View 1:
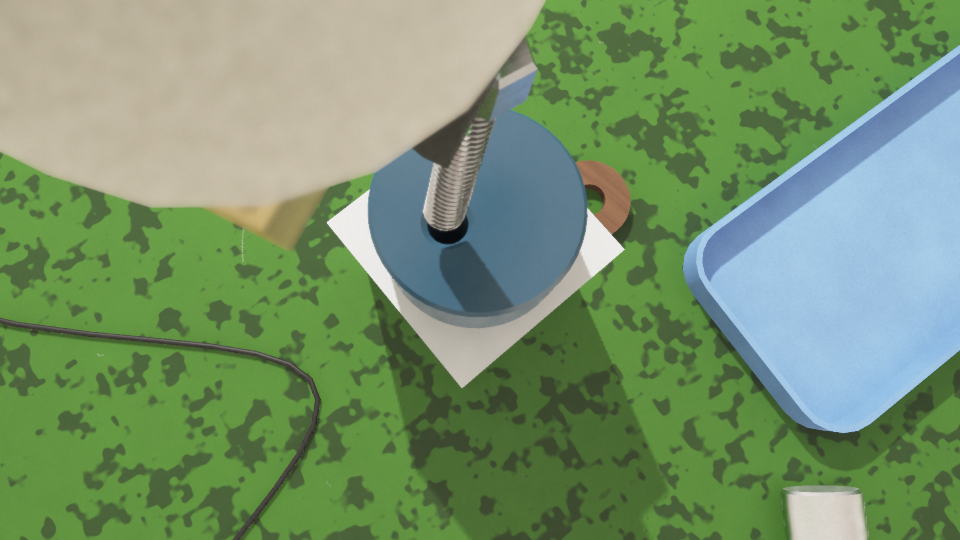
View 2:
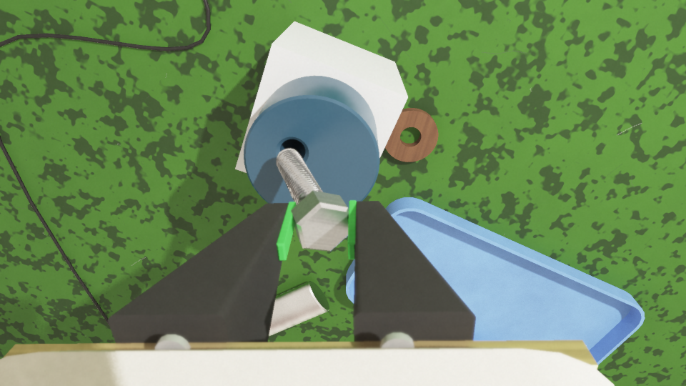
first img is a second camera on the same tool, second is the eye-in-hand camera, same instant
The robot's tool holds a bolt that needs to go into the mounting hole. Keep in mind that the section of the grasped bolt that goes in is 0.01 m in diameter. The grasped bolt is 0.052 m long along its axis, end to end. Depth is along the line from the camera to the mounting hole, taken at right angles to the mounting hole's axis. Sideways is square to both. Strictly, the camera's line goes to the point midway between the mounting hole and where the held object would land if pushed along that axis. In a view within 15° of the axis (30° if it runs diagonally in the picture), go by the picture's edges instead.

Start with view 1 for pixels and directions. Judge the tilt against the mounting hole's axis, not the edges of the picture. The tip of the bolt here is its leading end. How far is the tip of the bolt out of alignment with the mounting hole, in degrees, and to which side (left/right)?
11.9 degrees, left

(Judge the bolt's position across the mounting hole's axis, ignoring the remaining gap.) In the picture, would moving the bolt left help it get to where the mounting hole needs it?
No

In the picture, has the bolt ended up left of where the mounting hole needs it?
Yes

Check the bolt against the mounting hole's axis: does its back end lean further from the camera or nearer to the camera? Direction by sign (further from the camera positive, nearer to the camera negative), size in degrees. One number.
16.4

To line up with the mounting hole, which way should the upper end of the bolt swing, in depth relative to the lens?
Toward the lens

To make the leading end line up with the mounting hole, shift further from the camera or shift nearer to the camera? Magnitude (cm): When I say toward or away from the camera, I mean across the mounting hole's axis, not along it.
0.00 cm
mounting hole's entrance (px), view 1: [447, 222]
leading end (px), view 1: [443, 214]
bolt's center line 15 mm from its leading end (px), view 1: [453, 176]
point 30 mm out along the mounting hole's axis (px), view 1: [443, 184]
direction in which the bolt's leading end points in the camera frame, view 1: [-0.19, 0.48, 0.86]
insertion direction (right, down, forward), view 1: [-0.02, 0.20, 0.98]
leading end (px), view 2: [288, 159]
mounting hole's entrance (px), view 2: [292, 152]
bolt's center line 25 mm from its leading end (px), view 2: [303, 188]
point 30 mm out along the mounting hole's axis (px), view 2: [280, 186]
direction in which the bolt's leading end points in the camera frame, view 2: [-0.32, -0.45, 0.84]
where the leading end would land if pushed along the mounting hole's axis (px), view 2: [291, 151]
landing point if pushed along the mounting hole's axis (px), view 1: [444, 223]

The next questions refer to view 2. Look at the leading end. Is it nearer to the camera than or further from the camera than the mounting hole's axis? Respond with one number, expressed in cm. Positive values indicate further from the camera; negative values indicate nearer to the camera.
-0.04
